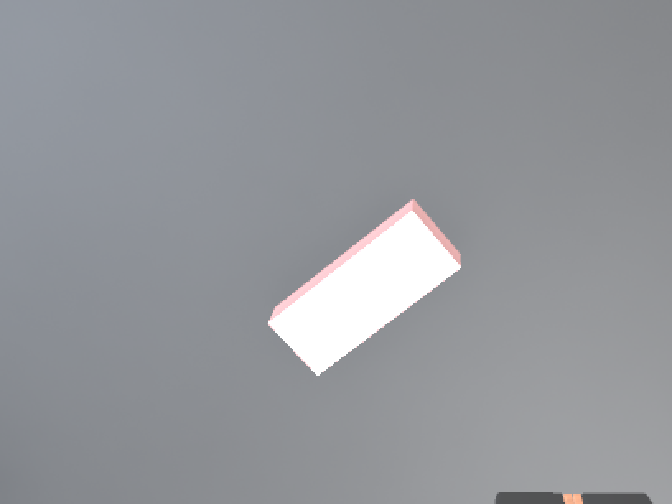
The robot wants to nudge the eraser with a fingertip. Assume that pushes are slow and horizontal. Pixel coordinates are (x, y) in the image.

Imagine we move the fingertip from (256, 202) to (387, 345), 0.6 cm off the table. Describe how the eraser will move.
It slides, and turns counterclockwise by about 50° (seen from above).
